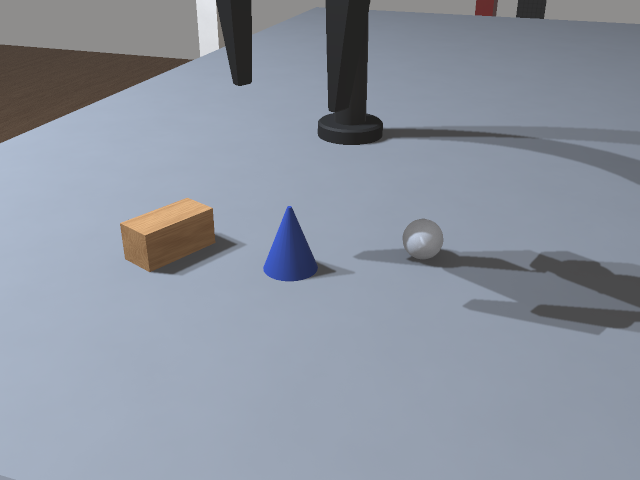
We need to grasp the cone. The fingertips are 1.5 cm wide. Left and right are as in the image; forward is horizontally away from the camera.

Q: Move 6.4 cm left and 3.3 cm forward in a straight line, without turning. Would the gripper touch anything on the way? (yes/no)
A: no
